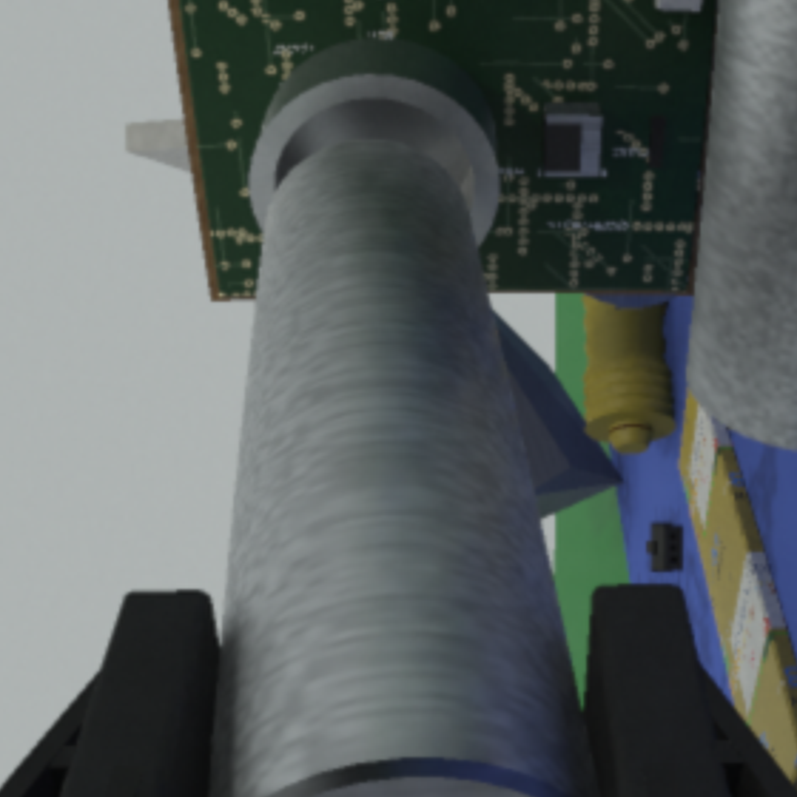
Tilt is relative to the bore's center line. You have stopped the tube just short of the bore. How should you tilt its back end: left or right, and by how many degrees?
Left, 4°
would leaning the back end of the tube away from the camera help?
yes
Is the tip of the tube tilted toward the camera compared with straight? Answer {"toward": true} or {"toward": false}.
{"toward": false}
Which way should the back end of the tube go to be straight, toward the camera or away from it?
Away from the camera, by 5°.
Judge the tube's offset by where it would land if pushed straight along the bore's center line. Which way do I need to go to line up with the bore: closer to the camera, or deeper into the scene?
Closer to the camera.
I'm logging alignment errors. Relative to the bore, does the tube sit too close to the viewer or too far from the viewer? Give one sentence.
It sits too far from the viewer.
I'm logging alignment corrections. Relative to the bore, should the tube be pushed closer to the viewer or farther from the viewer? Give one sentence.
It should be pushed closer to the viewer.
